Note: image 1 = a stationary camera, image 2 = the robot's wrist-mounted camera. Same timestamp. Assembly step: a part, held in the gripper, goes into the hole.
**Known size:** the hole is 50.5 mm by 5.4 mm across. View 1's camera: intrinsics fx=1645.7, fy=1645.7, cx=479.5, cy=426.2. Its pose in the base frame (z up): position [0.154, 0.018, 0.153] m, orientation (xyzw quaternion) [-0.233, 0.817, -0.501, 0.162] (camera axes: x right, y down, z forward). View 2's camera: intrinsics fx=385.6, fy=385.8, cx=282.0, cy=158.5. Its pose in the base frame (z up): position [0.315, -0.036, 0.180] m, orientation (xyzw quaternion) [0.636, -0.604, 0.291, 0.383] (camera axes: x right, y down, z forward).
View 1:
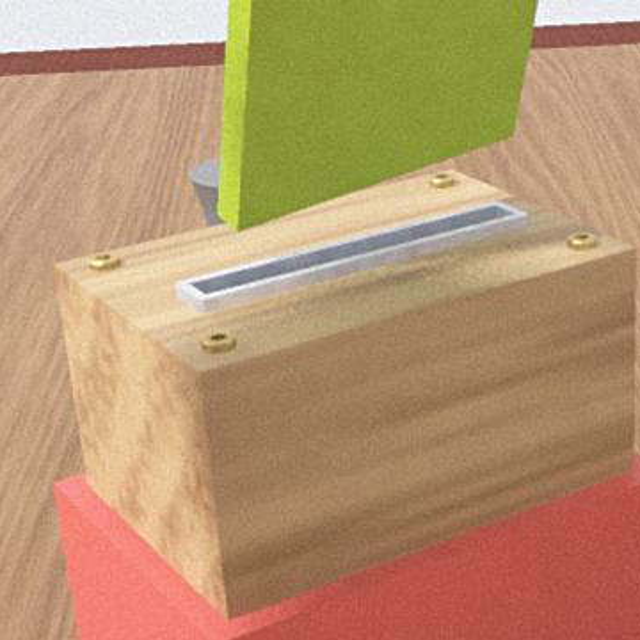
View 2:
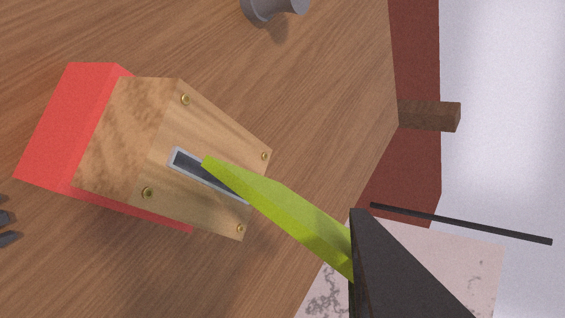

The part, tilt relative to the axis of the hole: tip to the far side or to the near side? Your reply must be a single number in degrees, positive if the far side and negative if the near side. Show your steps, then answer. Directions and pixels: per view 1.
If it were straight, the part would be seen about 72° from end-on
It's seen about 56° from end-on
Its back end leans 72 - 56 = 16° to the near side, so its tip points to the far side
Answer: 16
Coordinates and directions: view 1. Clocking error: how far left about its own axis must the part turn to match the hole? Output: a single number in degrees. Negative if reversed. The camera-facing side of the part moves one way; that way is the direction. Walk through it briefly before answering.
Across its tip, its midline runs from (227, 224) to (502, 130)
Matched to the hole, that would run from (215, 212) to (515, 140)
So it's rolled about 7° right
Answer: 7
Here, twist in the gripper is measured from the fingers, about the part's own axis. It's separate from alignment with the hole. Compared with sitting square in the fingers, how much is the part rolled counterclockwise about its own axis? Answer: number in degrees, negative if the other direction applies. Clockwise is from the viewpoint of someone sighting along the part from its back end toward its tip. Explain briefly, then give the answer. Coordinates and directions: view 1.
Across its tip, its midline runs from (227, 224) to (502, 130)
Square in the fingers, that would run from (302, 266) to (433, 95)
So it's rolled about 30° clockwise
Answer: -30
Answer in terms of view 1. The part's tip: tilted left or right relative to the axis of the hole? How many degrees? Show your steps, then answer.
Tip at (373, 174)
20 mm back along its center line: (388, 50)
If it were straight, that would be at (364, 34)
The difference has a component of 22.5 px right
At about 7.35 px/mm, that's 22.5 / 7.35 = 3.1 mm
Its back end leans asin(3.1 / 20) = 9° that way, so its tip points left
Answer: left, 9°
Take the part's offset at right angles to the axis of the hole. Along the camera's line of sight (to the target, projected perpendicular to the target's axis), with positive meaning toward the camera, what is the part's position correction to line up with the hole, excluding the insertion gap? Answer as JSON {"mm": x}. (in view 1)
{"mm": 7.7}
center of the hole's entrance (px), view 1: (359, 247)
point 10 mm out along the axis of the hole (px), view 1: (354, 178)
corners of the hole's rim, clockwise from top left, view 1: (187, 283), (495, 204), (516, 214), (205, 295)
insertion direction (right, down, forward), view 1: [0.03, 0.89, 0.45]
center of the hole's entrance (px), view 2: (217, 179)
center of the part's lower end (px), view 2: (244, 174)
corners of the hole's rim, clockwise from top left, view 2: (178, 150), (252, 190), (248, 201), (172, 164)
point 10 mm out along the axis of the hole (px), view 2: (236, 183)
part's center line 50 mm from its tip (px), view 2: (337, 240)
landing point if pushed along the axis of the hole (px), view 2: (230, 171)
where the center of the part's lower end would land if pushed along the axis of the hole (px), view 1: (376, 227)
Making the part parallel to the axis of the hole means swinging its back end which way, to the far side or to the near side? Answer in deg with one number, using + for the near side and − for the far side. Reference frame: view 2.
-4
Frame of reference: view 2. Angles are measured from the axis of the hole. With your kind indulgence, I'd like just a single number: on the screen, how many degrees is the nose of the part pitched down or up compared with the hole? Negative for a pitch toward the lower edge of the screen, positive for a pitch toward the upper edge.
+18°
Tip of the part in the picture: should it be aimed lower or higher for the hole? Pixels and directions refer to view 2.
lower
